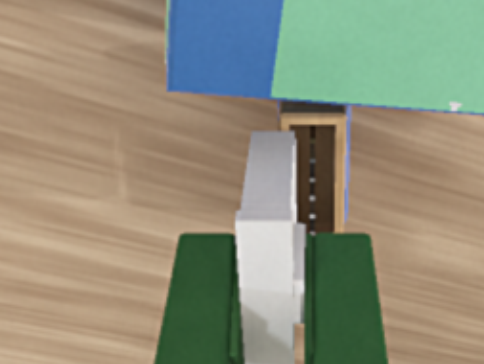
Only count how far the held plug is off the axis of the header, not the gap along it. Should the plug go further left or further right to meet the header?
right

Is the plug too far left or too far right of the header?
left

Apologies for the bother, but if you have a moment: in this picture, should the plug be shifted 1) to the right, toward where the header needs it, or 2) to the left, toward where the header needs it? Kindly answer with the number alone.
1

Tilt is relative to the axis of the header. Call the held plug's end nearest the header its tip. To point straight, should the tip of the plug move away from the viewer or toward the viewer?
toward

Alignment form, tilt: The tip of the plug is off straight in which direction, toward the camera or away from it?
The tip is off straight by 2.4° away from the camera.

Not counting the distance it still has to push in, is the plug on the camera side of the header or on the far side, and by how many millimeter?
On the far side, 0.6 mm.

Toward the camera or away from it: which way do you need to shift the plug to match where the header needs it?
Toward
